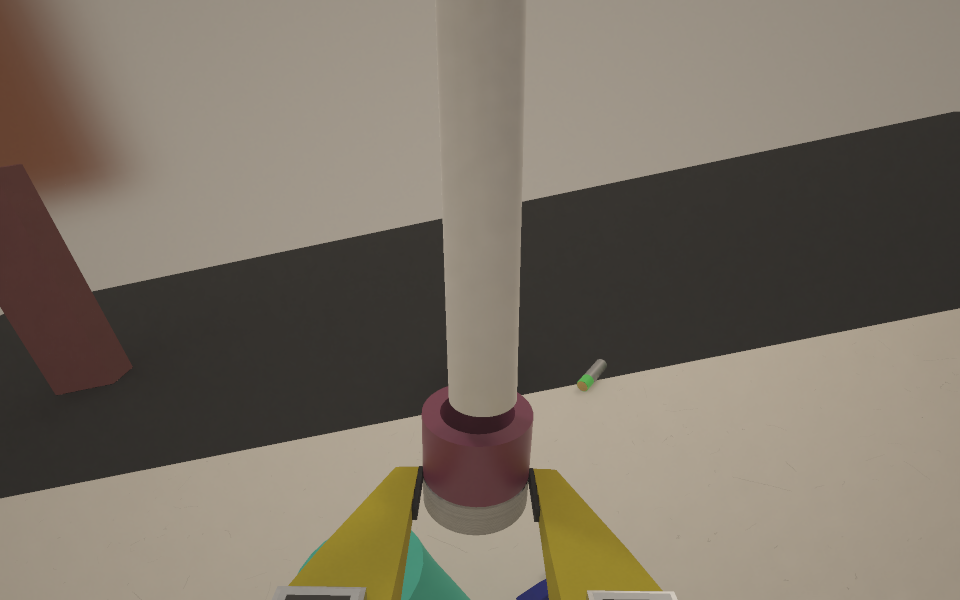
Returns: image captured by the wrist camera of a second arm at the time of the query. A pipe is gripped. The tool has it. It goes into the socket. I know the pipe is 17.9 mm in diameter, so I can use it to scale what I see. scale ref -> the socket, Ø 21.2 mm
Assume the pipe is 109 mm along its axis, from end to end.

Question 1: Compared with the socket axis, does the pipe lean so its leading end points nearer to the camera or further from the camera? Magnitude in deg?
0 degrees
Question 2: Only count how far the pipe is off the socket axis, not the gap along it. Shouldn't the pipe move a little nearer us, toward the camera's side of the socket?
No
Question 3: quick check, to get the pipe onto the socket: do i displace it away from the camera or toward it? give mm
away from the camera, 7 mm
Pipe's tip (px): [482, 397]
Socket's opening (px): [477, 410]
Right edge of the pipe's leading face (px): [516, 397]
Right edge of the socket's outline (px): [515, 412]
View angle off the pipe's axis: 57 degrees
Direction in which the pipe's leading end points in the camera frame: [0.01, 0.93, 0.37]
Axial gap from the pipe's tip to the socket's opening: 9 mm
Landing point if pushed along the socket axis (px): [481, 425]
